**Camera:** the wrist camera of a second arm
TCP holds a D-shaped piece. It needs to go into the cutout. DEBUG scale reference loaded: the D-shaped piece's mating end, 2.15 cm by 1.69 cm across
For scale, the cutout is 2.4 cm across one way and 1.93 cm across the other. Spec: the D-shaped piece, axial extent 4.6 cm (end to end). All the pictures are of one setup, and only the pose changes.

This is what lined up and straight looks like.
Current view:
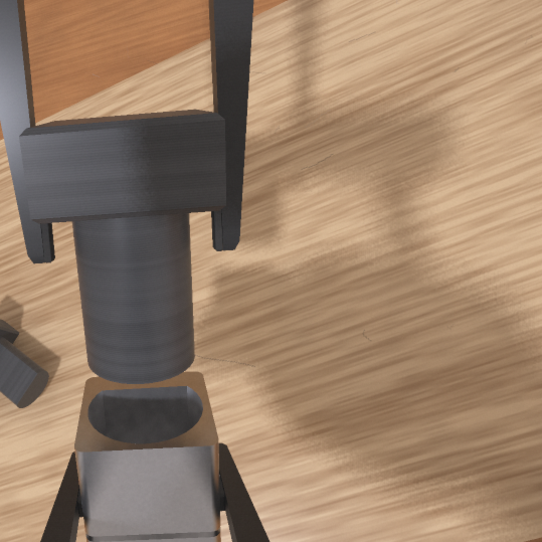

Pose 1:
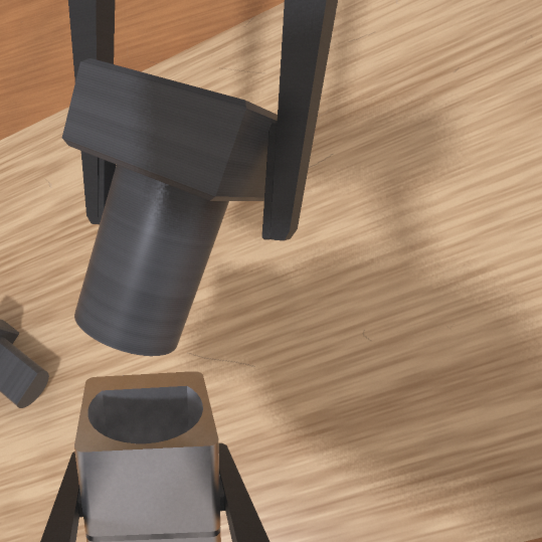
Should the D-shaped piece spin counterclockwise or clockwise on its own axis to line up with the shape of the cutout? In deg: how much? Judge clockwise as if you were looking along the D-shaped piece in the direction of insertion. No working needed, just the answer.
counterclockwise, 34°
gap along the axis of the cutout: 17.7 mm

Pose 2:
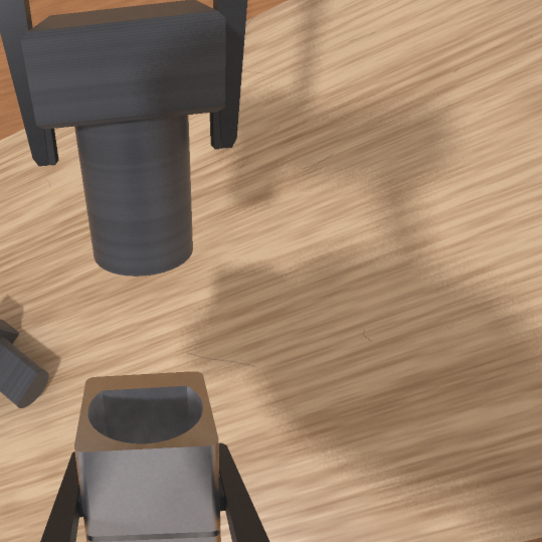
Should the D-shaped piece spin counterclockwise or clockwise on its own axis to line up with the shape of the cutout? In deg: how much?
0°
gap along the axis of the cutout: 29.8 mm
